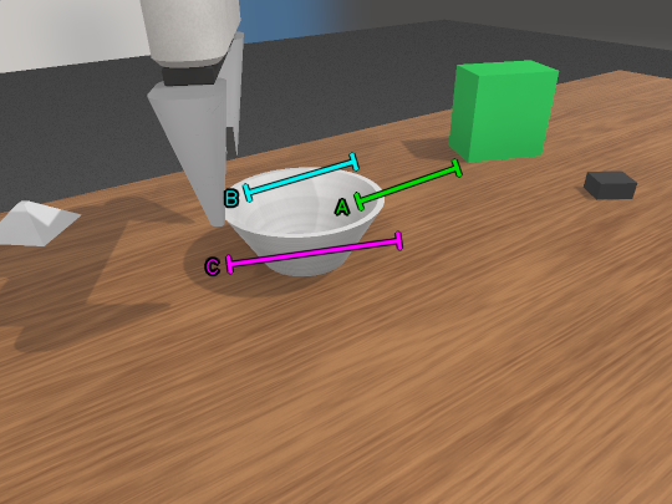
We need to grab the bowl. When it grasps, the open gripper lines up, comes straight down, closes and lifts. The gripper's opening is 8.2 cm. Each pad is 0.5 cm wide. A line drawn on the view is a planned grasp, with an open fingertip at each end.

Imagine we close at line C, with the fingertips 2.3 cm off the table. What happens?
It slips out as the fingers close.
